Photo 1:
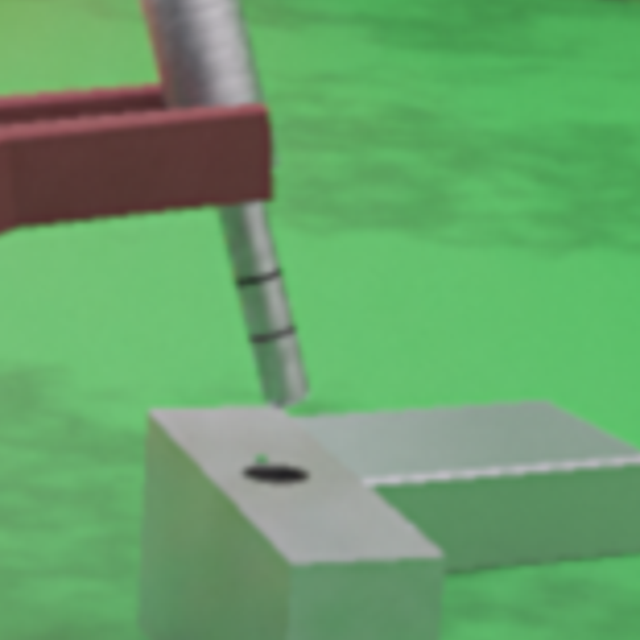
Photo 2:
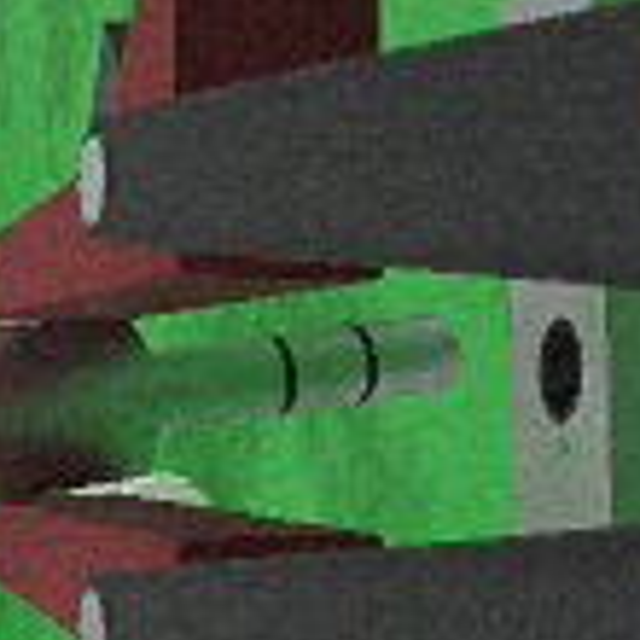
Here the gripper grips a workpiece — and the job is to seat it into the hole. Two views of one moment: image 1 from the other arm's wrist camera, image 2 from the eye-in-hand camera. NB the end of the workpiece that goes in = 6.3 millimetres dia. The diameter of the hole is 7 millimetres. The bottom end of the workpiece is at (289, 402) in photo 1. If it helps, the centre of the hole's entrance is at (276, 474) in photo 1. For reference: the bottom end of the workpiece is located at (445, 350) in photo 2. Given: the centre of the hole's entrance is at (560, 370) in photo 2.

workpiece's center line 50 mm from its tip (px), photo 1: (195, 19)
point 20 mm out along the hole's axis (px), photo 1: (285, 324)
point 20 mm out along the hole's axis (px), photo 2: (333, 368)
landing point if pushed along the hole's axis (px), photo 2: (557, 351)
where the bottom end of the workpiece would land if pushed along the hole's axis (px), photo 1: (284, 477)
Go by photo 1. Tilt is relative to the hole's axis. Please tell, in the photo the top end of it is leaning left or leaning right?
left
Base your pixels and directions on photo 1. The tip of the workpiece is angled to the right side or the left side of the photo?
It is angled to the right side.
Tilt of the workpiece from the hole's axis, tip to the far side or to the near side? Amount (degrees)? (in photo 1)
near side, 3.0 deg
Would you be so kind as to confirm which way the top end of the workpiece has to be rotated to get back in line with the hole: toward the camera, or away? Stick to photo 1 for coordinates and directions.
Toward
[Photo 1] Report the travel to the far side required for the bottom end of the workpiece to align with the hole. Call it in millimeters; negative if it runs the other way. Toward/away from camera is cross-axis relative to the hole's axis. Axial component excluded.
1
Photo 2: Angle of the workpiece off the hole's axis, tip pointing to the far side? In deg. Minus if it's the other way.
15.8
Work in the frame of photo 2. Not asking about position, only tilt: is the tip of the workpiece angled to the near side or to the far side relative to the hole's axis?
far side
